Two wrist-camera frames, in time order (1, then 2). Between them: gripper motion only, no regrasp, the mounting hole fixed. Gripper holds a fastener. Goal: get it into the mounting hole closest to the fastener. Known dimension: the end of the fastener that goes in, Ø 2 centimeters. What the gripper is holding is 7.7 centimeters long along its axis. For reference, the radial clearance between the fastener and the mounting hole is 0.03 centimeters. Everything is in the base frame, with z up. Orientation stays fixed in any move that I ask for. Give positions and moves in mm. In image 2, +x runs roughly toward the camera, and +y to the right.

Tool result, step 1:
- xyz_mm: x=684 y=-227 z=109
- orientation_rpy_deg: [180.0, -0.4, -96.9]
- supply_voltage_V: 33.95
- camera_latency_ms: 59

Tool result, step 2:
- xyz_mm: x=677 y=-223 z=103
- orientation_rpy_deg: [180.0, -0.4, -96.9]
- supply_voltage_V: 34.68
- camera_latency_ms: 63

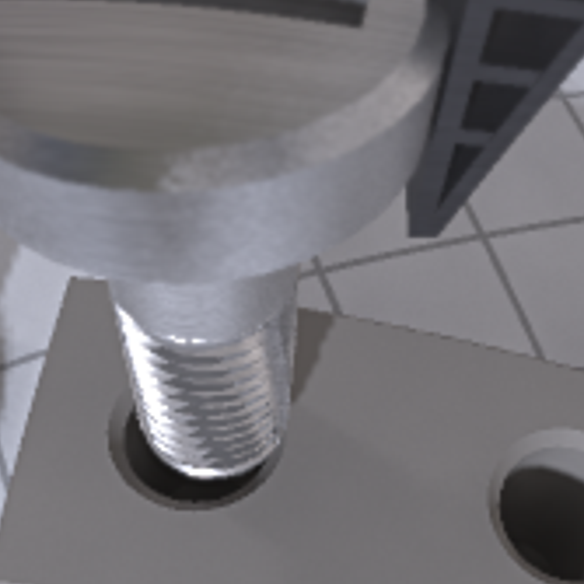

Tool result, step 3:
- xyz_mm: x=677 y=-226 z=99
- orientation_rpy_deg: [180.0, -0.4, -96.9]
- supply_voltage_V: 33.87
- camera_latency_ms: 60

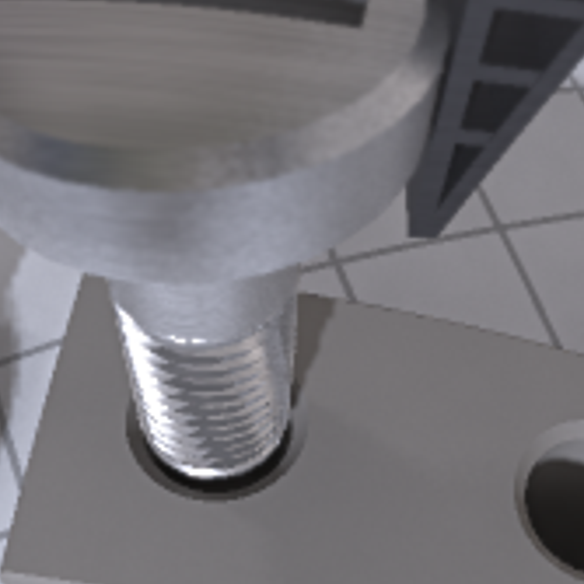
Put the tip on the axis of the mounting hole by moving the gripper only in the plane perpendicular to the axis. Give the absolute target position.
x=677 y=-226 z=99
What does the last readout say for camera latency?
60 ms
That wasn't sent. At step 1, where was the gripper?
x=684 y=-227 z=109
